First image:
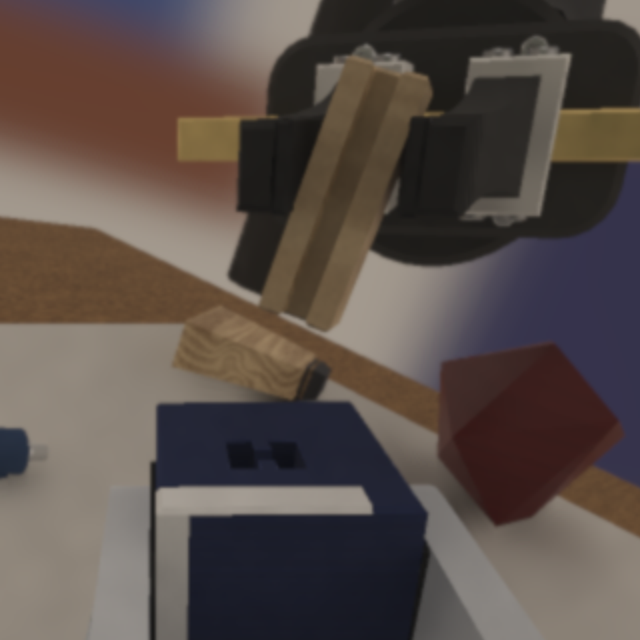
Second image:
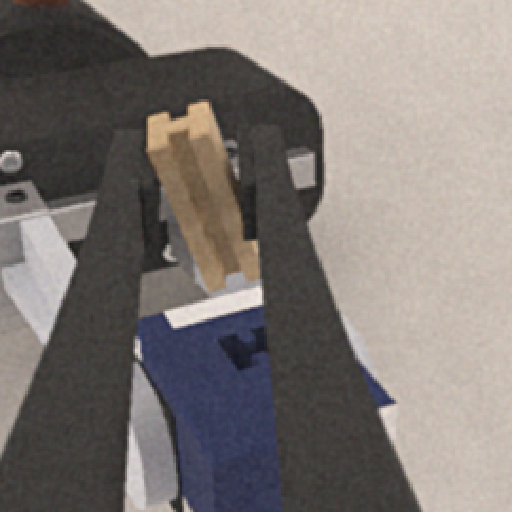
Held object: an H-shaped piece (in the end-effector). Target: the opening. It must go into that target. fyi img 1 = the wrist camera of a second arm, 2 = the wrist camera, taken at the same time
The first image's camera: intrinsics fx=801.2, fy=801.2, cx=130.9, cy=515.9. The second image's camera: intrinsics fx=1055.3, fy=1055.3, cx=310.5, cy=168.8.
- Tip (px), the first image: [298, 317]
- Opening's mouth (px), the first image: [265, 453]
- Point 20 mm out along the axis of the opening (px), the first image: [275, 282]
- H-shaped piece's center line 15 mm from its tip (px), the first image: [351, 179]
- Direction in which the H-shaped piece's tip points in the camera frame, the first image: [-0.28, 0.86, 0.43]
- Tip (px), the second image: [236, 268]
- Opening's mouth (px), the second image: [253, 346]
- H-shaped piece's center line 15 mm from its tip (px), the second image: [202, 185]
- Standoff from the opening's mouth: 16 mm
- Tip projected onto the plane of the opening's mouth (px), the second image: [239, 358]
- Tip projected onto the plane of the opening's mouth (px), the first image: [289, 448]
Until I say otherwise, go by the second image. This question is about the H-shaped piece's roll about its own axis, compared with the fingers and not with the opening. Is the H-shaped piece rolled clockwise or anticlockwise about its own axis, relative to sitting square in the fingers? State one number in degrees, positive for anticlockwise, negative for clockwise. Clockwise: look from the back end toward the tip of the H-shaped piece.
1
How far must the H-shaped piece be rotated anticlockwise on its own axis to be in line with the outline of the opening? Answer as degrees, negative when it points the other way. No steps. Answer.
21
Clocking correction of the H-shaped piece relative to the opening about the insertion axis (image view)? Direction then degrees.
CCW 21 deg
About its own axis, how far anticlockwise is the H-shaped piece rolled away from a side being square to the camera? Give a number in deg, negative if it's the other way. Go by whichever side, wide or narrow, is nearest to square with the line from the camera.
-11
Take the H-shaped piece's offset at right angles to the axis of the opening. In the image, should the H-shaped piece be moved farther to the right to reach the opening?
Yes
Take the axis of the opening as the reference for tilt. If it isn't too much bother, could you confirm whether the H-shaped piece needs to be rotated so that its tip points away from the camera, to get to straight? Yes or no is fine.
No
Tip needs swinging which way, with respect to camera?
Toward the camera.
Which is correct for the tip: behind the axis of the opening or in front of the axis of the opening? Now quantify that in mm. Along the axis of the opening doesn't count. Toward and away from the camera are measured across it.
3 mm in front
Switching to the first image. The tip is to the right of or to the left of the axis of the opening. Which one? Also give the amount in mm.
3 mm right
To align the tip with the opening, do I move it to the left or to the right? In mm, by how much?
3 mm left
